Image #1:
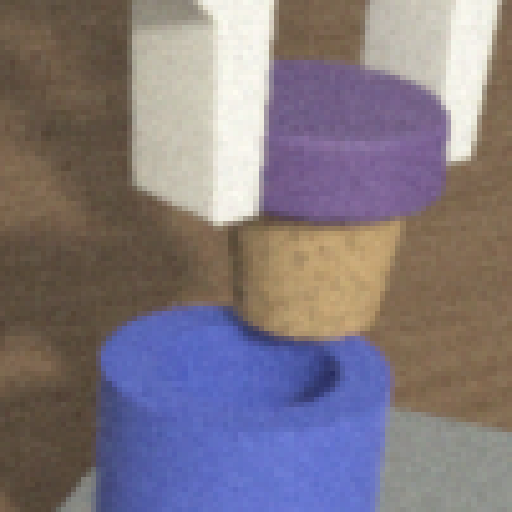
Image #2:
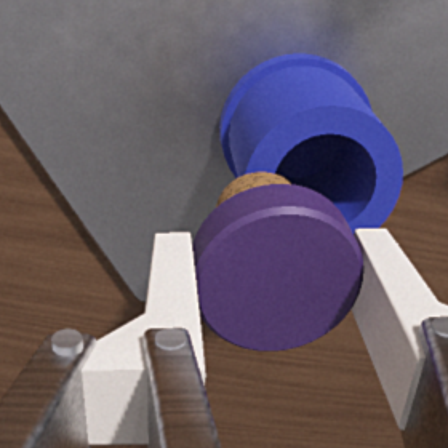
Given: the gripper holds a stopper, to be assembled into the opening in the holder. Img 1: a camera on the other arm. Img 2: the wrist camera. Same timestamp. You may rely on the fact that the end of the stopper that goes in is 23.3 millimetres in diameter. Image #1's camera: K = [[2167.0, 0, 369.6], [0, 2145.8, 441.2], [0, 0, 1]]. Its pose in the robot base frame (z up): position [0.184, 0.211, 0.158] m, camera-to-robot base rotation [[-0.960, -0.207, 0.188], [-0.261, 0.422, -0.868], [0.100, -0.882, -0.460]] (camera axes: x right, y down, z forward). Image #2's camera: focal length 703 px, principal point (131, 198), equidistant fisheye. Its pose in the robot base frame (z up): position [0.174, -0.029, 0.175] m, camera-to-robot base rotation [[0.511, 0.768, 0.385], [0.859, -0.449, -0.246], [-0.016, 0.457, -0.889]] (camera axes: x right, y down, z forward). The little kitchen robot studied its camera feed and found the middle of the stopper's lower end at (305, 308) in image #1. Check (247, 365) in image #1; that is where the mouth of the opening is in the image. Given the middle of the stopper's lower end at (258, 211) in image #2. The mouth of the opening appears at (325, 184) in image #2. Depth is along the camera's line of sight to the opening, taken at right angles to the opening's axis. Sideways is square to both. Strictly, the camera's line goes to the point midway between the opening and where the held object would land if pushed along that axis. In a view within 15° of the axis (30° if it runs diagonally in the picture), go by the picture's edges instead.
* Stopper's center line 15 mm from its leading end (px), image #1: (315, 204)
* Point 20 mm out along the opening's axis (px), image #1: (259, 220)
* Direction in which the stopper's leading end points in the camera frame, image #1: [-0.10, 0.88, 0.46]
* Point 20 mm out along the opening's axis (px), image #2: (347, 228)
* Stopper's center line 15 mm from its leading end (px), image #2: (268, 246)
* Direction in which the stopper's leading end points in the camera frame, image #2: [0.02, -0.46, 0.89]
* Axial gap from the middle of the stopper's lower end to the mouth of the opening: 2.1 mm
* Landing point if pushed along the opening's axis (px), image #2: (256, 206)
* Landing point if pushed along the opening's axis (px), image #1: (304, 322)
